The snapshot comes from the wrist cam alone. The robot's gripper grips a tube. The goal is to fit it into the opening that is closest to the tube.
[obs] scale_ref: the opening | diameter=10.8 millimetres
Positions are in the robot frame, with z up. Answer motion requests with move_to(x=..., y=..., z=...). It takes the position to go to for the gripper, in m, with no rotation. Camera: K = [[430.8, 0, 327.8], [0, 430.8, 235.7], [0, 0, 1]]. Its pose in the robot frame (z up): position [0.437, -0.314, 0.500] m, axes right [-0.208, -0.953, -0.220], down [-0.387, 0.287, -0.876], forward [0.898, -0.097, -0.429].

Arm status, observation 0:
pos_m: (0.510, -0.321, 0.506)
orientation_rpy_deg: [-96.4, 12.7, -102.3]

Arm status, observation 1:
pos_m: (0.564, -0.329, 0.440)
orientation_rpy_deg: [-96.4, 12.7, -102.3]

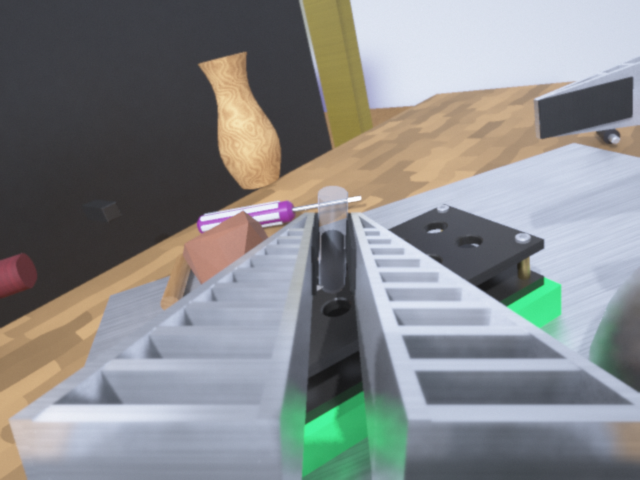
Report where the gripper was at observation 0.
(0.510, -0.321, 0.506)

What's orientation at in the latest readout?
[-96.4, 12.7, -102.3]

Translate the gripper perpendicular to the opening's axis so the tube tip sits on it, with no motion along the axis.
move_to(x=0.567, y=-0.329, z=0.440)
